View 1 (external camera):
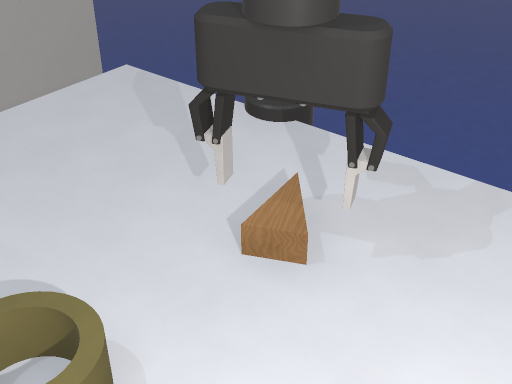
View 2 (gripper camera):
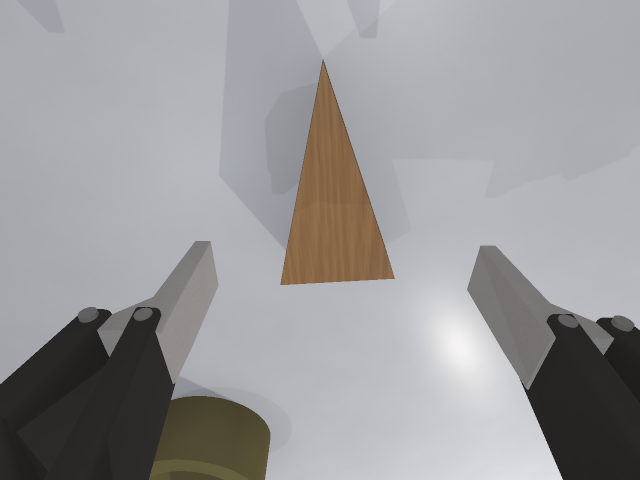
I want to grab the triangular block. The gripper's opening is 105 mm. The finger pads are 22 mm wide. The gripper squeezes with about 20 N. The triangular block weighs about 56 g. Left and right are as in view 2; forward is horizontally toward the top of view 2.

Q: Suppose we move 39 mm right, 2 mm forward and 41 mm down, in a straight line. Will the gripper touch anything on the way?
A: Yes
